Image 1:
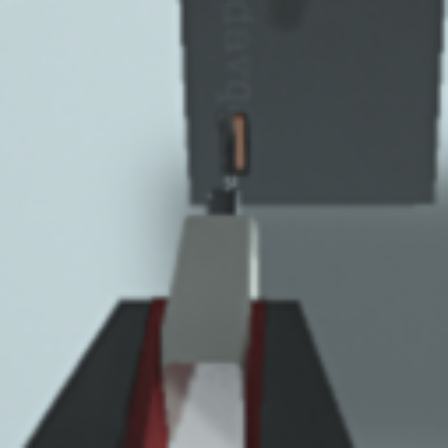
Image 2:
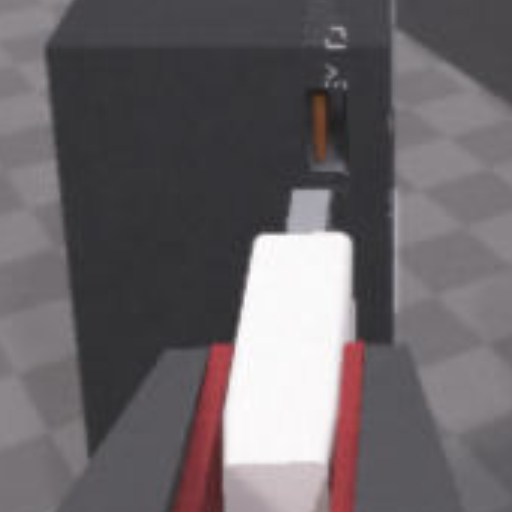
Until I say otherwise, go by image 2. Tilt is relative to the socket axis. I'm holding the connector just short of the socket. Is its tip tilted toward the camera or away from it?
Toward the camera.
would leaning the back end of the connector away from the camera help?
no
